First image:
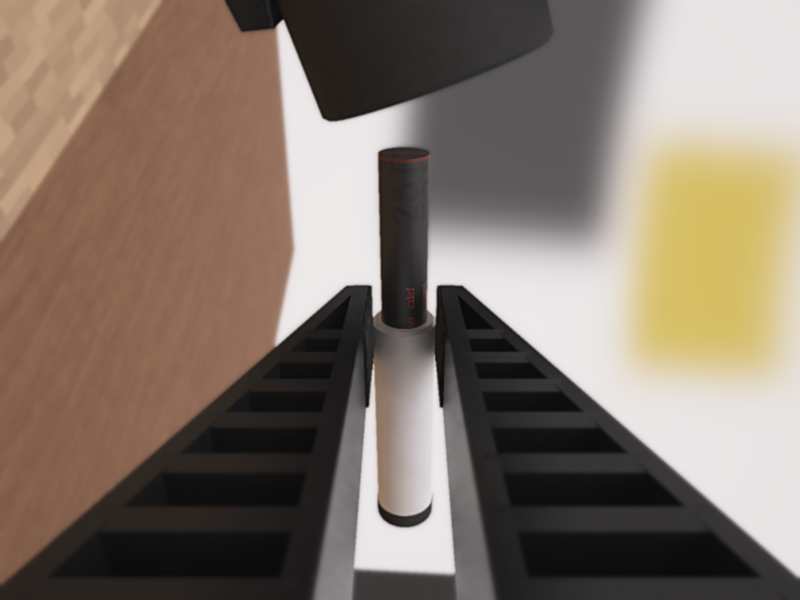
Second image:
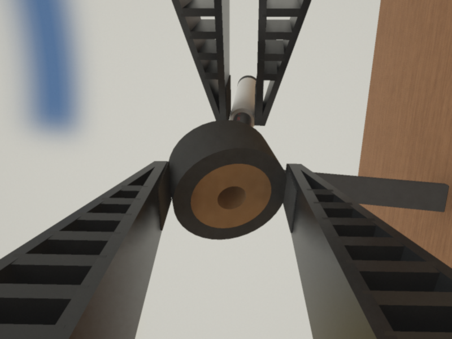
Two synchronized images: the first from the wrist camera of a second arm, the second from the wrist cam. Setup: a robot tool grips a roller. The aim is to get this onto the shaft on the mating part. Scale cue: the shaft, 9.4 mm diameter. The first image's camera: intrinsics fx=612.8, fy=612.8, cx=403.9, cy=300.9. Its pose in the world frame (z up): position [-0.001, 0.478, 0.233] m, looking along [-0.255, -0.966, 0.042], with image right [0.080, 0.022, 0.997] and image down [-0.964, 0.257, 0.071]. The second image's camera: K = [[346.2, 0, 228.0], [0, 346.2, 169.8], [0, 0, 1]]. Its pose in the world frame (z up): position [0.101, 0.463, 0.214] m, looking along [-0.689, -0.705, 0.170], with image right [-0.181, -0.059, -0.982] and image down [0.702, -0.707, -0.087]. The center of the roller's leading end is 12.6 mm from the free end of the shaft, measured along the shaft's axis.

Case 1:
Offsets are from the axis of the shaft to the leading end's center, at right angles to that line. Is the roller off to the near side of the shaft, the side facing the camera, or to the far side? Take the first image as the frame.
near
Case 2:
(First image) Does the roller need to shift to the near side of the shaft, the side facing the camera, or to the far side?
far
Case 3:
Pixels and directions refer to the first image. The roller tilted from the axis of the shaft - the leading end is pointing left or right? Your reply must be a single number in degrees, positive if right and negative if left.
19
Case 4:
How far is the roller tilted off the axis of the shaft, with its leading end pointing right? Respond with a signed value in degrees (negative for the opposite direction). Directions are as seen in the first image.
19
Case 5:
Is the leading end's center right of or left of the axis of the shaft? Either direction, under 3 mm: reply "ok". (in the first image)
right
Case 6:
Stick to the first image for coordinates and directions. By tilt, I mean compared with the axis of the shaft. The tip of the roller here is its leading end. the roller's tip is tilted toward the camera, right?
yes
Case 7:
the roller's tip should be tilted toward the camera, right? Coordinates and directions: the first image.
no
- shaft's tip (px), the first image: (403, 152)
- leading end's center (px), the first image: (435, 79)
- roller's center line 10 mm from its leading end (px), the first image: (415, 16)
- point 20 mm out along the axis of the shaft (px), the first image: (403, 29)
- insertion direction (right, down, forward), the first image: [0.00, 0.89, 0.46]
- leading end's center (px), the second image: (219, 165)
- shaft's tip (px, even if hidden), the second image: (236, 154)
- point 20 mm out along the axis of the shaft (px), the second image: (231, 182)
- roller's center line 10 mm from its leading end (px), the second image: (225, 181)
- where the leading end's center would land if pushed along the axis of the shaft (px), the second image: (223, 149)
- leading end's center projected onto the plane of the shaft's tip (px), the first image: (434, 155)
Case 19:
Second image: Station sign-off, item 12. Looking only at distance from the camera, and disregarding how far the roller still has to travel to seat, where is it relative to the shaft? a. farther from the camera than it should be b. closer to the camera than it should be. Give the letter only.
b
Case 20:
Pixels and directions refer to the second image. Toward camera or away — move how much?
1.2 mm away from the camera.
